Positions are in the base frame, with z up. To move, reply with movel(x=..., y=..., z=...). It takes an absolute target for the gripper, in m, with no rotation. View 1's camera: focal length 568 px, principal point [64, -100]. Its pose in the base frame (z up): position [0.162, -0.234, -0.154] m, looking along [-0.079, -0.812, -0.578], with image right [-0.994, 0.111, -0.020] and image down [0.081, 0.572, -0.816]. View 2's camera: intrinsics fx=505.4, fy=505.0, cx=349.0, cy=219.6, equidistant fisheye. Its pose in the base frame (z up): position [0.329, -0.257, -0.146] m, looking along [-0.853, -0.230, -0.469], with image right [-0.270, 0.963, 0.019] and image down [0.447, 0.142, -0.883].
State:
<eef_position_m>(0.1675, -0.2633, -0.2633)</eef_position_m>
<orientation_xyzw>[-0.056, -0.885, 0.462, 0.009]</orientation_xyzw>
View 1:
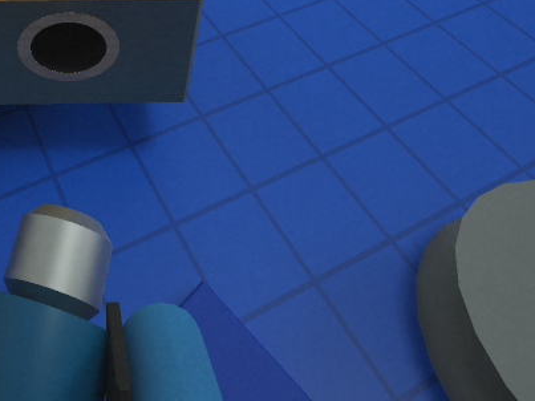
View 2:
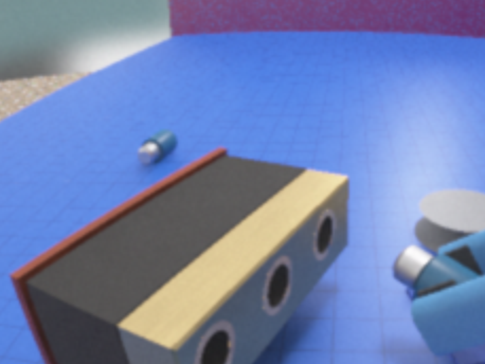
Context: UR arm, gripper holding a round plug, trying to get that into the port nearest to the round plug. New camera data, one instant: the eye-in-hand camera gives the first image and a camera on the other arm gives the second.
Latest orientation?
[-0.056, -0.885, 0.462, 0.009]

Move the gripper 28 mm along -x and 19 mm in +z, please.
movel(x=0.1395, y=-0.2633, z=-0.2443)
